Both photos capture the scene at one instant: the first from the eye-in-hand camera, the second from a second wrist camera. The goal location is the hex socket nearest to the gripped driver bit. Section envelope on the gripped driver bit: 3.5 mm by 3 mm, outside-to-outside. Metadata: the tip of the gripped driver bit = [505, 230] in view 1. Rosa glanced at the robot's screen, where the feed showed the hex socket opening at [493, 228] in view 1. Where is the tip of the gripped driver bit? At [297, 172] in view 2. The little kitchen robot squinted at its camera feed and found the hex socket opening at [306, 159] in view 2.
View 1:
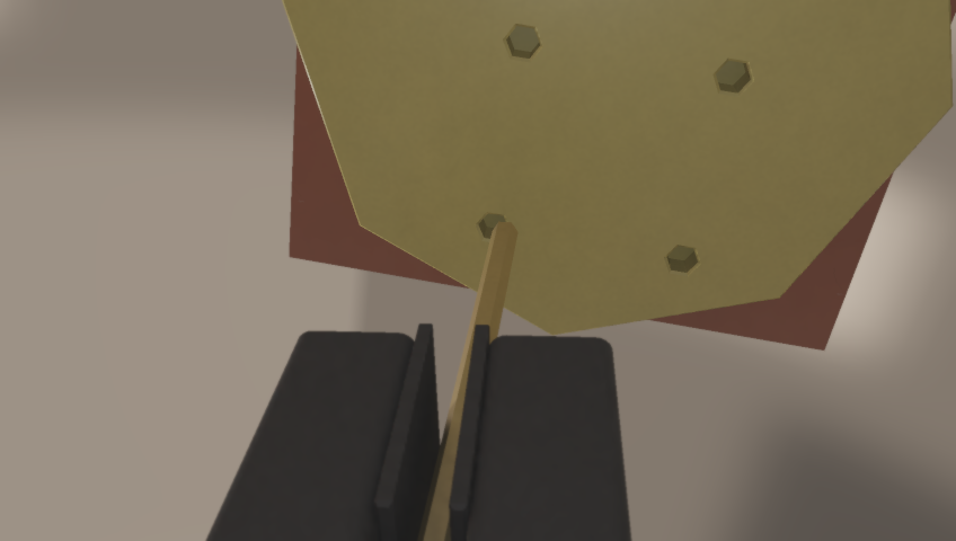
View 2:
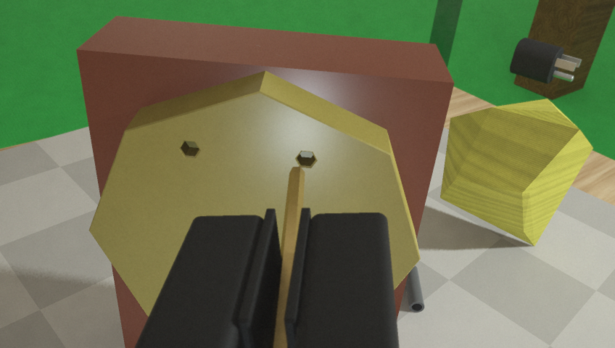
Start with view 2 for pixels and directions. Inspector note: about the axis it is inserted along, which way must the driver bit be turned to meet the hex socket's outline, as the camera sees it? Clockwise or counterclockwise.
clockwise
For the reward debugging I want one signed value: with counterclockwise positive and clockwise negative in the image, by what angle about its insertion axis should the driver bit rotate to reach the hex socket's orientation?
-9.2°
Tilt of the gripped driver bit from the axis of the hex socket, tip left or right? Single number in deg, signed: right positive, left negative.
-0.6
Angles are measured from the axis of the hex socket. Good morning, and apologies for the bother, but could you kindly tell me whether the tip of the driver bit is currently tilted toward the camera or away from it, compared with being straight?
Away
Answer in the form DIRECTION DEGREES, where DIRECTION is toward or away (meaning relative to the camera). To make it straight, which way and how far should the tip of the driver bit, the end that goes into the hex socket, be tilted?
toward 7.9
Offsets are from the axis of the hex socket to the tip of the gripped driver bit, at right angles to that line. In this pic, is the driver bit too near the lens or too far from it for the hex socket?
Too far
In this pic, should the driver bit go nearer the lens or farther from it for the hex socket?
Nearer
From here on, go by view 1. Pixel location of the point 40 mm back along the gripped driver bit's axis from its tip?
[456, 451]
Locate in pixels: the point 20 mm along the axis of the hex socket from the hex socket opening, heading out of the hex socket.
[477, 297]
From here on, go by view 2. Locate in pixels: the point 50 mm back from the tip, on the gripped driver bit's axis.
[284, 325]
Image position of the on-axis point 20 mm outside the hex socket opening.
[301, 212]
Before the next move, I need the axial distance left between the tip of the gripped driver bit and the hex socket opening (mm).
3 mm
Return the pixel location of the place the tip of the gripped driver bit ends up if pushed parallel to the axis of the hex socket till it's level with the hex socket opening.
[298, 164]
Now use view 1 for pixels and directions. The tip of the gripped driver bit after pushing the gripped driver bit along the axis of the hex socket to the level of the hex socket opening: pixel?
[507, 220]
